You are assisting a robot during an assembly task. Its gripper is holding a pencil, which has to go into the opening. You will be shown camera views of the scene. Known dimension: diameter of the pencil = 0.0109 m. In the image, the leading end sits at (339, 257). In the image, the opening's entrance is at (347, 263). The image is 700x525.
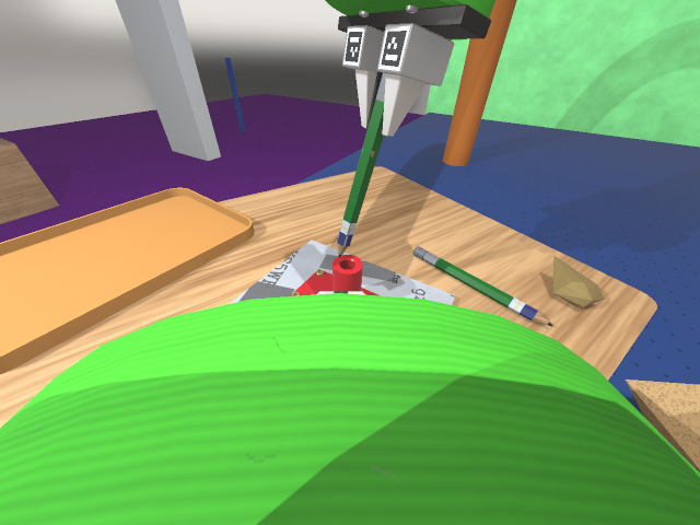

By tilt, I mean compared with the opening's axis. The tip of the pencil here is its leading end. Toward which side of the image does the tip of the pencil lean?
Left

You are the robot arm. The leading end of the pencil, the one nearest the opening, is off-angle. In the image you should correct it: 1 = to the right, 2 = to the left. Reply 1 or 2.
1

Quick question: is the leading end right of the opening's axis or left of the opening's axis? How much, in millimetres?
Left, 6.4 mm

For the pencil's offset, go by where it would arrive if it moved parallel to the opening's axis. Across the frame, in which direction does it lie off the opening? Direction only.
left

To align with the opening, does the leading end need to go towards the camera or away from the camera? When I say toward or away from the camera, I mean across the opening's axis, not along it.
Towards

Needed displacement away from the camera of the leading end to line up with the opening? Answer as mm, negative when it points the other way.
-6.5

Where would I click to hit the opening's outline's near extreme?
(347, 269)

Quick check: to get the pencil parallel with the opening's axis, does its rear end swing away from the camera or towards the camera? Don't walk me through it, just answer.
Towards

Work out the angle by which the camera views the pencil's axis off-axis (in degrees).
55°

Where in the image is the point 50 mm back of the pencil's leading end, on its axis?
(356, 196)

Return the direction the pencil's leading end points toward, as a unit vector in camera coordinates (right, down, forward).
[-0.26, 0.79, 0.56]

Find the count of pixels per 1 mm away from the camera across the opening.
0.9

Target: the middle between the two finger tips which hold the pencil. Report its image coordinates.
(376, 131)

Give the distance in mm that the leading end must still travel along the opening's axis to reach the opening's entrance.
1.3 mm

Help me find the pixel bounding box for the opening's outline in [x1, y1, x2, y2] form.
[339, 259, 355, 269]
